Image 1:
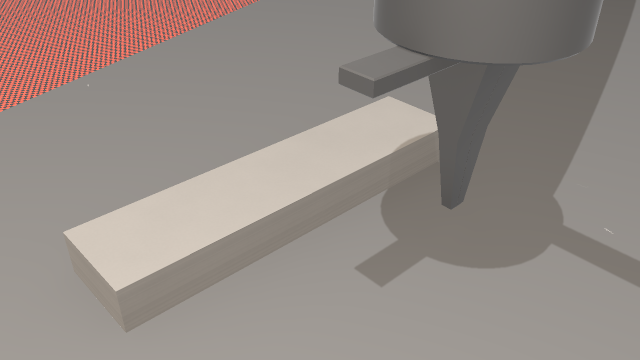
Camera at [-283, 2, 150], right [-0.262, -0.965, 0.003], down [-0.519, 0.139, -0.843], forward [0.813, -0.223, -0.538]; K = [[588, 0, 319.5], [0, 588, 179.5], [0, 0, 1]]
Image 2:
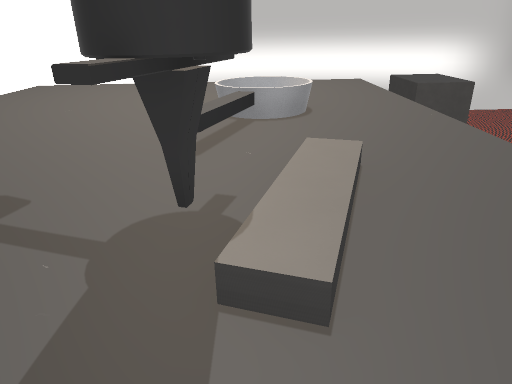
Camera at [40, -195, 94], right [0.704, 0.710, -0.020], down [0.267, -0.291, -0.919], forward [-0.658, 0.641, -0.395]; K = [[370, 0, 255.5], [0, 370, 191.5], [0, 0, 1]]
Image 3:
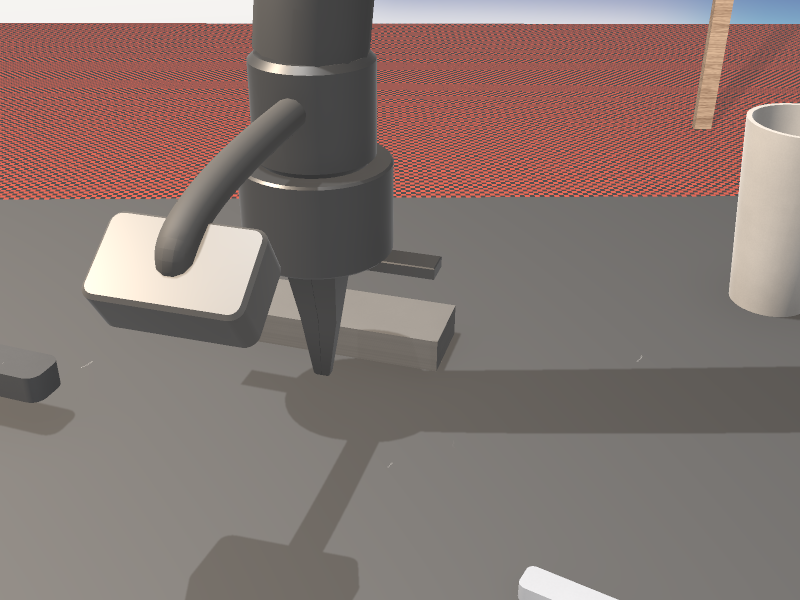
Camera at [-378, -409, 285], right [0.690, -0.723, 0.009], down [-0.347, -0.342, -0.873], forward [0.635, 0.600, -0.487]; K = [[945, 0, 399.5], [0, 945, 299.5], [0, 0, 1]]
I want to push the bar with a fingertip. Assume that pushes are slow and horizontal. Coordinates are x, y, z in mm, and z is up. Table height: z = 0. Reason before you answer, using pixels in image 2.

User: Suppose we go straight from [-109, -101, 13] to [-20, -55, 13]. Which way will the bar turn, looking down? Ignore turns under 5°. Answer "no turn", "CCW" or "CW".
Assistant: Center of mass: [313, 196]
Path: [186, 205] to [391, 231]
Looking along the push, its line passes 37 mm right of the center of mass.
Pushing on the right turns it counterclockwise.
Answer: CCW
